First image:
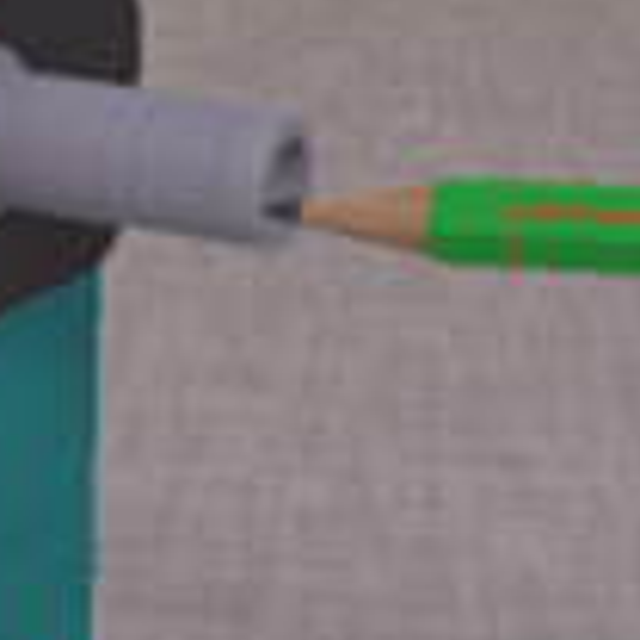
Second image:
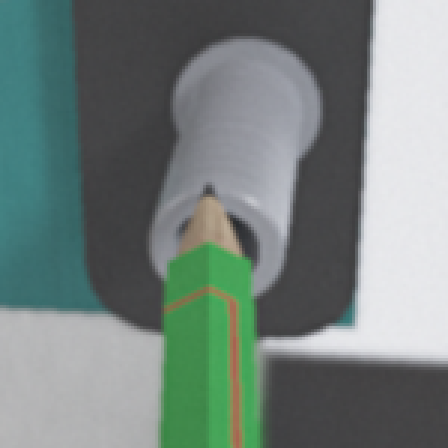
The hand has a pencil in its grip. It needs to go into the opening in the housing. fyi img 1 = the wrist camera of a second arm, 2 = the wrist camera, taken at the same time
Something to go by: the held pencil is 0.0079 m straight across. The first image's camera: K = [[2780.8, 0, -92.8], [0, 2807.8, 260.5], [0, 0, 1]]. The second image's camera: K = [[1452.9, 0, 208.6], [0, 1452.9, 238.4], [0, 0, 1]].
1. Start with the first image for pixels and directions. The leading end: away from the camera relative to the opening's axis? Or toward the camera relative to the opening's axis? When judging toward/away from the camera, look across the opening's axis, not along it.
Toward
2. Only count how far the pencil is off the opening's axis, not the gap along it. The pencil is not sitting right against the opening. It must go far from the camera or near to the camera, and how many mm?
Far from the camera, by 7 mm.
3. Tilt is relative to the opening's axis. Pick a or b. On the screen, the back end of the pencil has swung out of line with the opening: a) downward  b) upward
b
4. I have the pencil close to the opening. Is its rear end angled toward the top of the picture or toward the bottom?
Top
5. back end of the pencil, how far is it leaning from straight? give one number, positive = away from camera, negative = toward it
-2.0°
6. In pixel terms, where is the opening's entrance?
(287, 184)
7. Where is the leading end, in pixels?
(262, 209)
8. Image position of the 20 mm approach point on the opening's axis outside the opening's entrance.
(493, 218)
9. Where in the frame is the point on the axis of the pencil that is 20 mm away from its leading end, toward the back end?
(471, 221)
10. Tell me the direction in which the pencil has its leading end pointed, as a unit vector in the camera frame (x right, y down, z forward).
[-0.82, -0.06, 0.56]
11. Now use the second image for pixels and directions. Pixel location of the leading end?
(209, 187)
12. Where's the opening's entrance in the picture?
(216, 249)
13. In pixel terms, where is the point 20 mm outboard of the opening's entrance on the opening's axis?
(190, 366)
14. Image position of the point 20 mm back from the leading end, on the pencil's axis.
(209, 299)
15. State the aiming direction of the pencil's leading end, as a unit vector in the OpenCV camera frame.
[0.00, -0.49, 0.87]
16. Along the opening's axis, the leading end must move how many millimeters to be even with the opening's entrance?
1 mm
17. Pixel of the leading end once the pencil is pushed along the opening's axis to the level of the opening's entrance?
(210, 181)
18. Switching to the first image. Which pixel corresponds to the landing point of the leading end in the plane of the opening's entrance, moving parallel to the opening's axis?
(251, 208)
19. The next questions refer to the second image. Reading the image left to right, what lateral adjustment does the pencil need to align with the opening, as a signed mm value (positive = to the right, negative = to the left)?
+2 mm
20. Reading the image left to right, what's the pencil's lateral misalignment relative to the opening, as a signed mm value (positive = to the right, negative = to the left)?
-2 mm
